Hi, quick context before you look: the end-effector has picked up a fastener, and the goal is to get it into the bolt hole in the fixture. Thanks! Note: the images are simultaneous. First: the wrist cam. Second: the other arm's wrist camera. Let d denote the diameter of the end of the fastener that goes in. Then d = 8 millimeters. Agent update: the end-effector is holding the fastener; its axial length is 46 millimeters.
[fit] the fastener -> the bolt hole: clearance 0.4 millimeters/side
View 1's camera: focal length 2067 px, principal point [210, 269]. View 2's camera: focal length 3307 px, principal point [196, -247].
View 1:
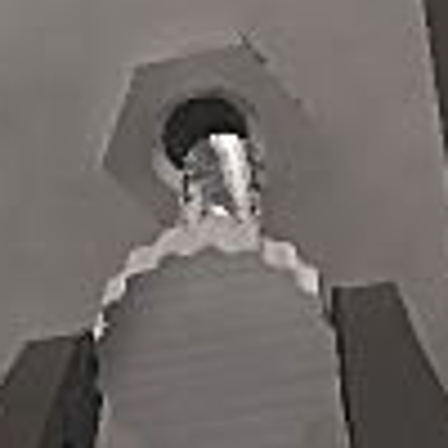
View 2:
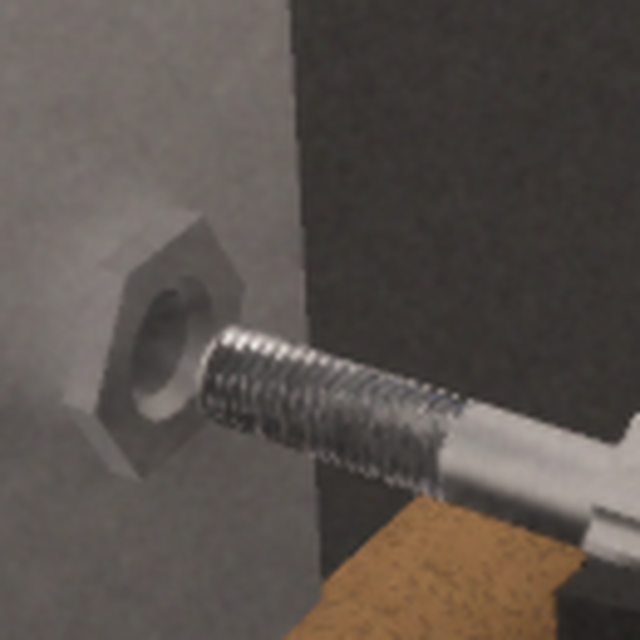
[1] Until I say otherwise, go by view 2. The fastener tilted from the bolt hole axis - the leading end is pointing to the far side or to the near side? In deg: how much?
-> 7.8 degrees to the far side

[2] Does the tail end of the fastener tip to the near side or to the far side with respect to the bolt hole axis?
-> near side

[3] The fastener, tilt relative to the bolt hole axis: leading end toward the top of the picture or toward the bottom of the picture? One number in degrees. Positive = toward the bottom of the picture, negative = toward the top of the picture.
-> -1.3

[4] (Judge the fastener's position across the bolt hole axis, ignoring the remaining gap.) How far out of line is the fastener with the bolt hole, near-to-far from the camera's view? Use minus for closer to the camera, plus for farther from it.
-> +1.5 mm

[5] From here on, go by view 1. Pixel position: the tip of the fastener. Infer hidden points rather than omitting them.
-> [223, 169]

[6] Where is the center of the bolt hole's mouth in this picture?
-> [207, 142]

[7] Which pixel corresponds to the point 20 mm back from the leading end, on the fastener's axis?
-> [220, 241]

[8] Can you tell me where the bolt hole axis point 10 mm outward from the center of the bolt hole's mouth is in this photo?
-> [219, 178]

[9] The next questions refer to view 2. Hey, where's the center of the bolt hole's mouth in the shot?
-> [172, 347]

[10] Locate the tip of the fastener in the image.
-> [225, 372]

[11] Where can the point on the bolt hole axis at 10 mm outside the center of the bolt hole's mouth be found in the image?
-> [278, 379]

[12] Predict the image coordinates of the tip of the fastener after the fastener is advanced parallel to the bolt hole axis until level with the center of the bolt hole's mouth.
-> [179, 358]

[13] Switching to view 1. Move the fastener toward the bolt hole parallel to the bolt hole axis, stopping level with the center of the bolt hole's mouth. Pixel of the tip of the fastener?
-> [218, 154]

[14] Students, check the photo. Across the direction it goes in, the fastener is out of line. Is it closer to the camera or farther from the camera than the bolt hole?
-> Farther

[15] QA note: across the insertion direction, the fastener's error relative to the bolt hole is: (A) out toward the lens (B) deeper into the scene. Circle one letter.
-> B
